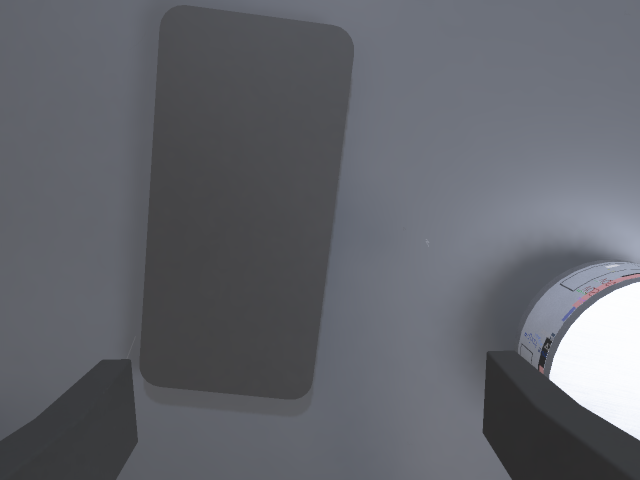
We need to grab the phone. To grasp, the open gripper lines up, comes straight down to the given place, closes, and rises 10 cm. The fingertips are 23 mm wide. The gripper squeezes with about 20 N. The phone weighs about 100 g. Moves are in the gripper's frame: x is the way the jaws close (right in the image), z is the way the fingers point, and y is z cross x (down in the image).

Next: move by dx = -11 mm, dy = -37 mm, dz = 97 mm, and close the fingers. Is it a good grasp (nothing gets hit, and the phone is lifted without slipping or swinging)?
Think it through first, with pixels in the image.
Open fingertips: (179, 212) and (386, 209)
Their height above the table: 4 mm
Way in: a finger hits the phone at (160, 241).
Answer: No
